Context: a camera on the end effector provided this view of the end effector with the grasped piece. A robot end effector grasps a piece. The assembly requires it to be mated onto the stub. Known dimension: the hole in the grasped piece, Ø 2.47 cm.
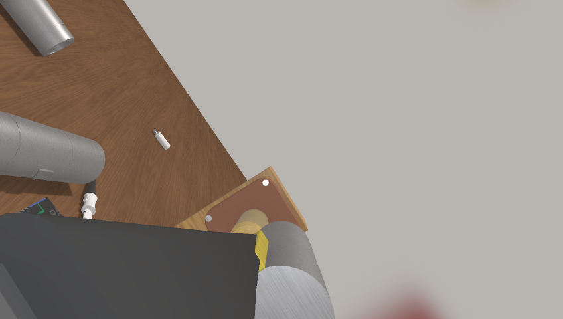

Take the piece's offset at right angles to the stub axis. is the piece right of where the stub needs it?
yes
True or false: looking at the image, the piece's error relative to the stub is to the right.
True
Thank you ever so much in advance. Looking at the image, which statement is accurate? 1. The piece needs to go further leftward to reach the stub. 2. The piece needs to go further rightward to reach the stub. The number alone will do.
1
